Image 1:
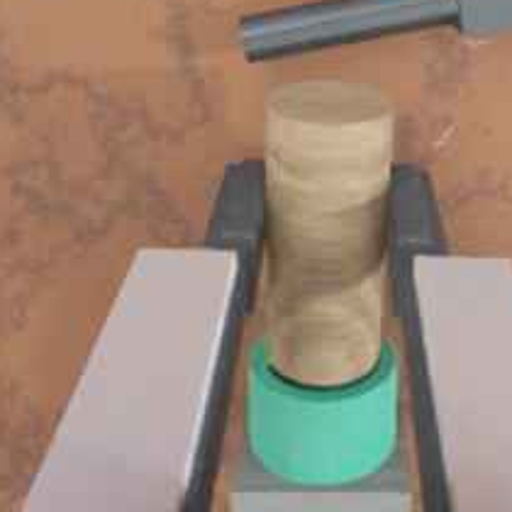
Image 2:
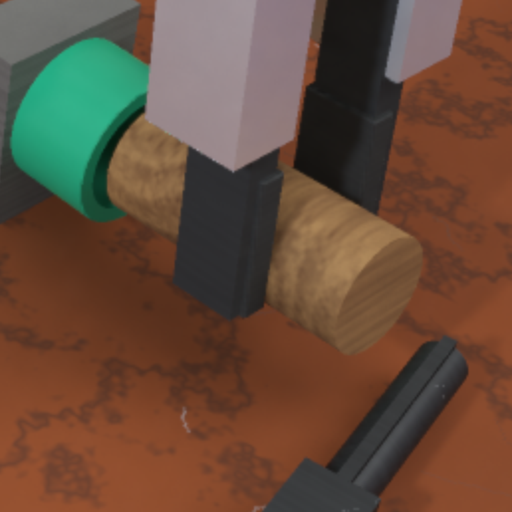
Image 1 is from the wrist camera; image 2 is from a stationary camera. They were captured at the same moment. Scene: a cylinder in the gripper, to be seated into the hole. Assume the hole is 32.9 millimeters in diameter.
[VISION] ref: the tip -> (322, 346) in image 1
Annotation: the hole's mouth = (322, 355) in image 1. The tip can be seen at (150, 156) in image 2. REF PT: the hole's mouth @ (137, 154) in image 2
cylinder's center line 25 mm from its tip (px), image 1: (325, 270)
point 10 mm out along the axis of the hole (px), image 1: (322, 324)
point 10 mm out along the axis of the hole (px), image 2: (165, 173)
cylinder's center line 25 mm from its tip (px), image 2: (222, 200)
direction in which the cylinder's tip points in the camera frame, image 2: [-0.63, -0.44, 0.64]
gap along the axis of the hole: 4 mm
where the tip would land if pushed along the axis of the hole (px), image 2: (138, 148)
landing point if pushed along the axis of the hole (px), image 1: (322, 360)
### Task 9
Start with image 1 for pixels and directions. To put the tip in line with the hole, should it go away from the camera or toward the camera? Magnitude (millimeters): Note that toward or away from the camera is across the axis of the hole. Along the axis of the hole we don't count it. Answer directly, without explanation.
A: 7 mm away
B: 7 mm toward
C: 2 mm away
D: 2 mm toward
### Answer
C
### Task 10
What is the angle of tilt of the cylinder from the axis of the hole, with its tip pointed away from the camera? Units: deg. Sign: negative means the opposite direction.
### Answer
5
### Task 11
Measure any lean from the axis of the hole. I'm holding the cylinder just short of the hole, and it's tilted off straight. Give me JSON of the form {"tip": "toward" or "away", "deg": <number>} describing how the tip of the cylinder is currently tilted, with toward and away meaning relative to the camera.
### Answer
{"tip": "away", "deg": 5}
